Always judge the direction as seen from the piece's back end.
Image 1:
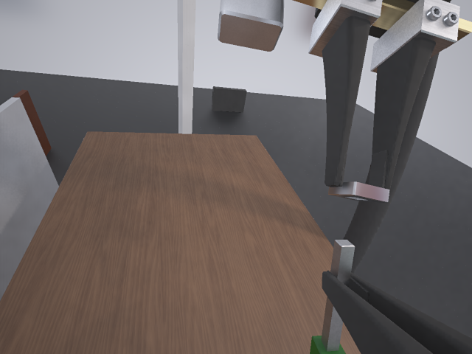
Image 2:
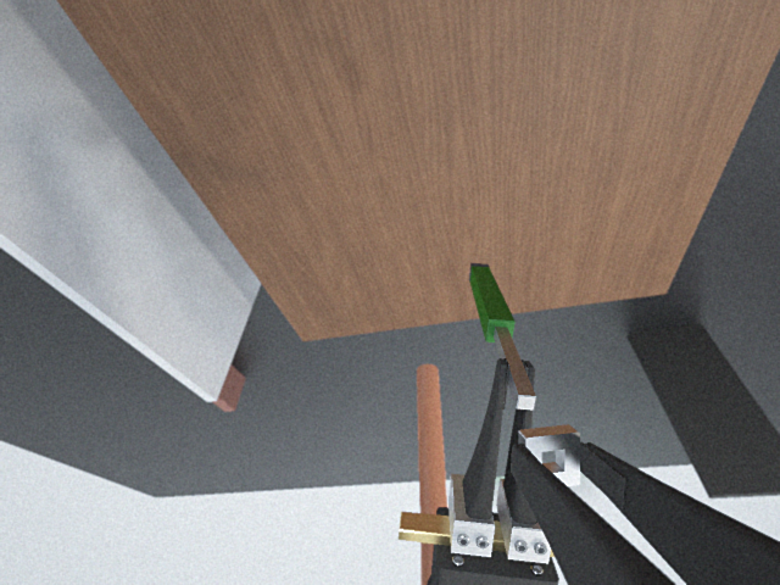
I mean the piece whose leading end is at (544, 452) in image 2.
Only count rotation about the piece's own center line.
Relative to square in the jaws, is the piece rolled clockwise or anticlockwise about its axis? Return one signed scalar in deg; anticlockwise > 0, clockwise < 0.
5.6
